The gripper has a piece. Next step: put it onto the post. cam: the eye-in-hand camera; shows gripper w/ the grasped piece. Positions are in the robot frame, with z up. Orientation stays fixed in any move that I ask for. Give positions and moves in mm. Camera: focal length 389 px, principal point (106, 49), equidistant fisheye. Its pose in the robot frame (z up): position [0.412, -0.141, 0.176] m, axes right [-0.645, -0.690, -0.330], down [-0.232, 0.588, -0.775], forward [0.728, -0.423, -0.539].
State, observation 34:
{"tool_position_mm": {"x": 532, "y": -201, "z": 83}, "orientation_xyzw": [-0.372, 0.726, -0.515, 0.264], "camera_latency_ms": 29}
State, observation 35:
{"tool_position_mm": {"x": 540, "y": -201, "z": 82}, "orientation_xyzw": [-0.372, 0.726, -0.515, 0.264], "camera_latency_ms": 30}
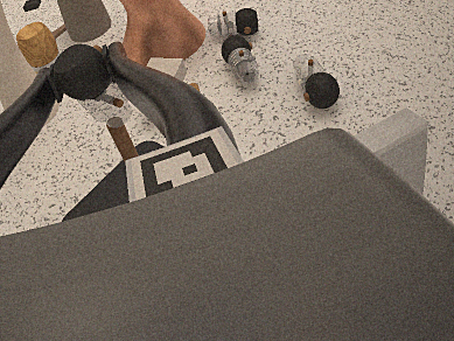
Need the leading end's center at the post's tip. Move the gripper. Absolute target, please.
{"x": 544, "y": -199, "z": 77}

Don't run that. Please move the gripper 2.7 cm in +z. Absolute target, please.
{"x": 540, "y": -201, "z": 109}
